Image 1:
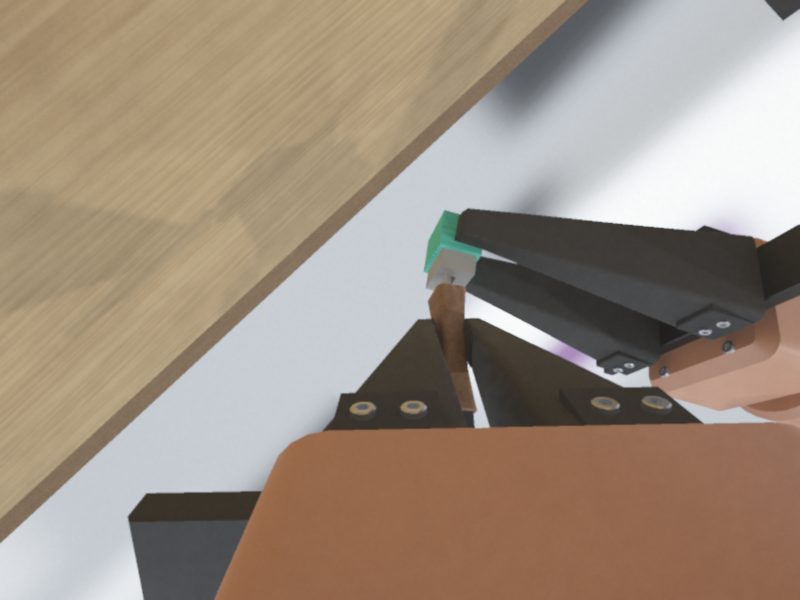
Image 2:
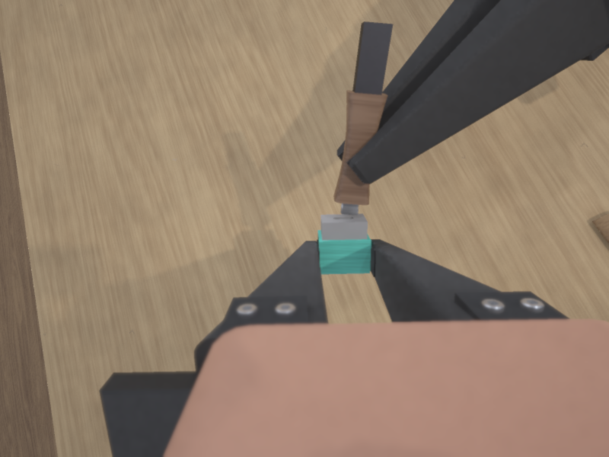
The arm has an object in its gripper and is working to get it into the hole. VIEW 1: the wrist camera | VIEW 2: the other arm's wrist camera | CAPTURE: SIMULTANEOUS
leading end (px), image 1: [445, 279]
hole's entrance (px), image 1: [449, 281]
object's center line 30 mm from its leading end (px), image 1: [450, 352]
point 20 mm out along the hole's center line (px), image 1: [443, 328]
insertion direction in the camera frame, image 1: [0.15, -0.89, 0.44]
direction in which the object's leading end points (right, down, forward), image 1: [-0.01, -0.86, 0.51]
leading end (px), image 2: [349, 213]
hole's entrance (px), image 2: [343, 218]
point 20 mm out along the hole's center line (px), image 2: [343, 174]
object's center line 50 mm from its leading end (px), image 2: [365, 99]
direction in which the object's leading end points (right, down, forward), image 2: [-0.08, 0.90, 0.43]
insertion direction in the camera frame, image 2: [0.03, 0.95, 0.31]
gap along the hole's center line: 1.3 mm
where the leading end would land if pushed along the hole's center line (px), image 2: [349, 216]
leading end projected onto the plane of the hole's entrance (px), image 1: [445, 276]
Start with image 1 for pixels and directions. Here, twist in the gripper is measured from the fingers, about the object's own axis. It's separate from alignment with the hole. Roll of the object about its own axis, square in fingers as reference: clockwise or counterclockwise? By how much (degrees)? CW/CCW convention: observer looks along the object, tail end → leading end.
clockwise, 15.1°
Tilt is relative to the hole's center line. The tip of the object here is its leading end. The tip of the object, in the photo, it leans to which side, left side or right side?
left
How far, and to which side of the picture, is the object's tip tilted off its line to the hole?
9.1° to the left
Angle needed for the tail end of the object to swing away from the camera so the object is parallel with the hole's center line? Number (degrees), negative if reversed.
+3.9
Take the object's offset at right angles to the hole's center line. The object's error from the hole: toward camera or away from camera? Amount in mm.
Toward camera, 3.4 mm.
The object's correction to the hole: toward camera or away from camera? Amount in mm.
Away from camera, 3.4 mm.
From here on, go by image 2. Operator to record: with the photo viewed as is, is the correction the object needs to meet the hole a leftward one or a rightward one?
Leftward
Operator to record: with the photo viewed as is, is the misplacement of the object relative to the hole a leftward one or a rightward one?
Rightward
